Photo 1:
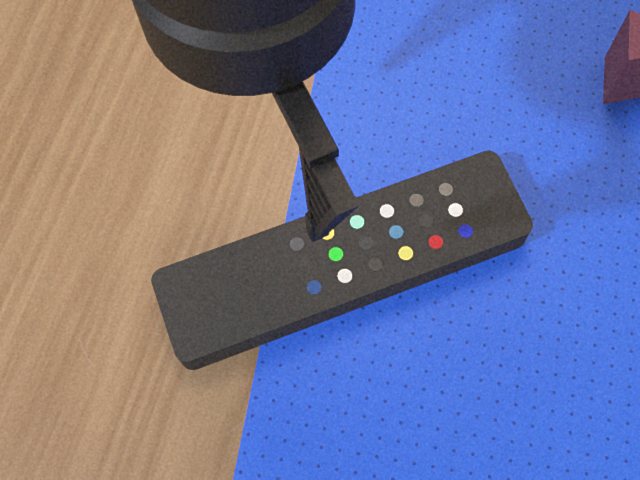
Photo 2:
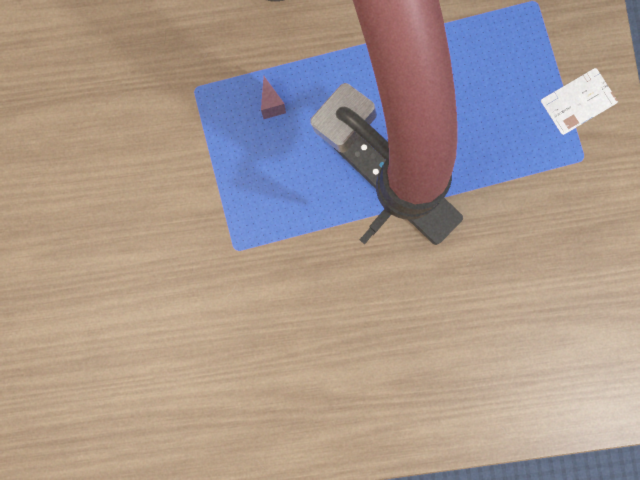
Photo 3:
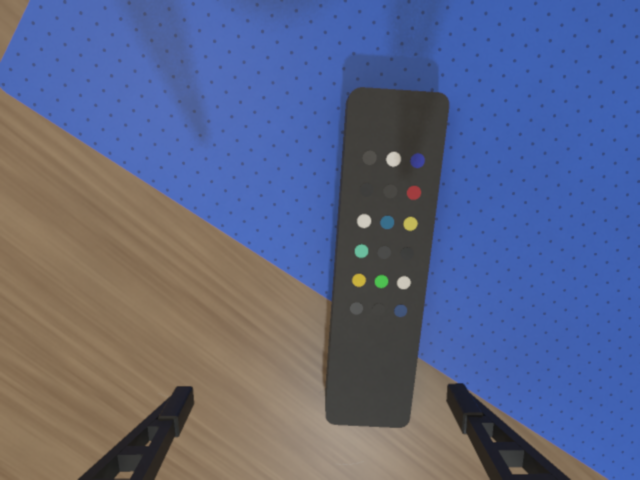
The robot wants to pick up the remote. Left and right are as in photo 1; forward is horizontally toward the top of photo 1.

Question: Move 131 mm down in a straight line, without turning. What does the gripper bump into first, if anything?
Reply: The remote
